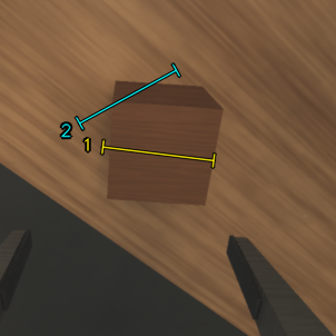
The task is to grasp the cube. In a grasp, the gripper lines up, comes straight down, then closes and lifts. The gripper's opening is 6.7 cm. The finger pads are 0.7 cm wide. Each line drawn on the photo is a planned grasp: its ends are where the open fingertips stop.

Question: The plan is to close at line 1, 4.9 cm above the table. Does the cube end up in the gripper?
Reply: Yes.
